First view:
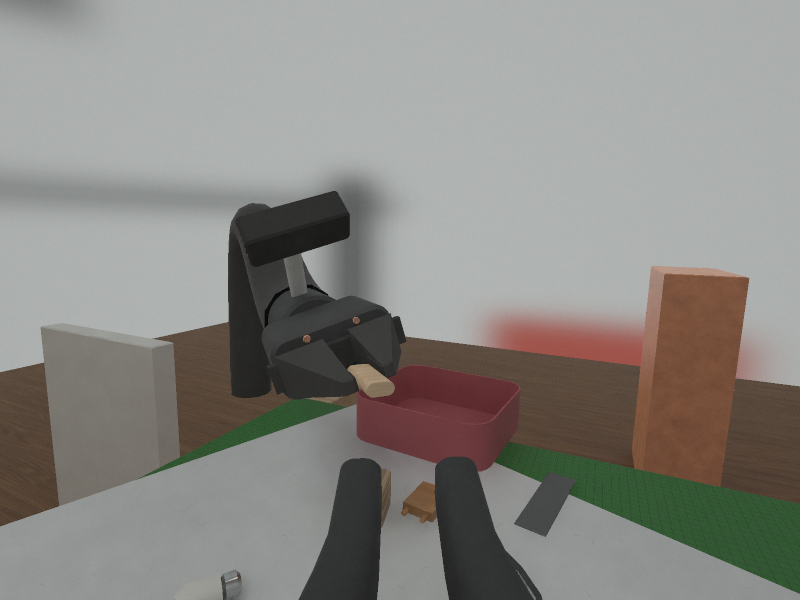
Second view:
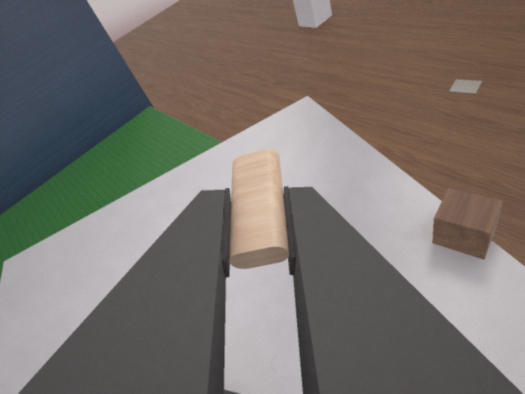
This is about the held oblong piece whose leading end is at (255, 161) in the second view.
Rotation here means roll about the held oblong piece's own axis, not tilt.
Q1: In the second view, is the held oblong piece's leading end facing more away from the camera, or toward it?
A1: away
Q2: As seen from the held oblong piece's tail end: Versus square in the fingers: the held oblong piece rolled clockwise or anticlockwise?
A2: anticlockwise
